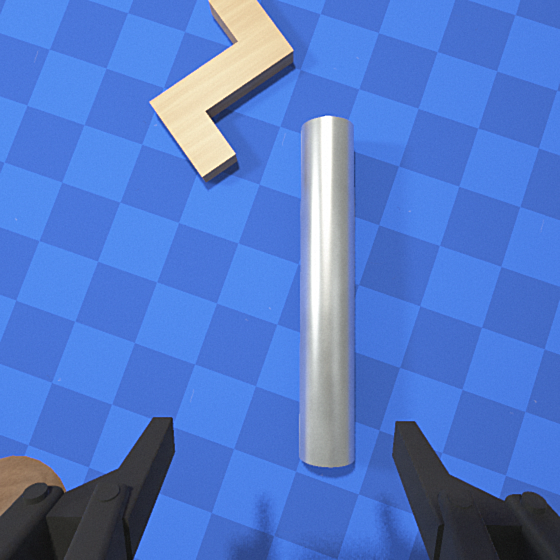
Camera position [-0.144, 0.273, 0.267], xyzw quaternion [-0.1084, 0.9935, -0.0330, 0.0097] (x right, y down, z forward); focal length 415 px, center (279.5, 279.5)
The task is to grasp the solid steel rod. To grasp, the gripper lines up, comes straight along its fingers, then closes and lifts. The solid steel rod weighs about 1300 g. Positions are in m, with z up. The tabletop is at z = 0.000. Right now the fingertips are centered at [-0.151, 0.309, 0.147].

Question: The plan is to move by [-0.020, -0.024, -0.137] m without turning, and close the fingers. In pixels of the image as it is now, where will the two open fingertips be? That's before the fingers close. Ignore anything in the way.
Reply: [274, 335] and [375, 336]

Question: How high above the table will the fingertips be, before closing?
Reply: 0.010 m

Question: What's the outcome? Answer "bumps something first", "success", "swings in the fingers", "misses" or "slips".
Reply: swings in the fingers

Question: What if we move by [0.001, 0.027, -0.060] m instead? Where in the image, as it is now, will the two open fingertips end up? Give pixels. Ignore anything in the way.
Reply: [195, 455] and [342, 458]

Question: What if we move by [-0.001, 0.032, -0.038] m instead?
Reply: [184, 490] and [352, 493]

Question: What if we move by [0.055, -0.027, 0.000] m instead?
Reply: [11, 299] and [224, 302]

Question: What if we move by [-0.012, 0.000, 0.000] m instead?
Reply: [215, 444] and [436, 448]

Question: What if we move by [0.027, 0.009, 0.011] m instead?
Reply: [52, 461] and [293, 465]

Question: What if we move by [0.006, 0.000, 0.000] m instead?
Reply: [154, 430] and [373, 434]

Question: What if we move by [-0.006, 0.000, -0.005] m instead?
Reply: [196, 434] and [408, 438]
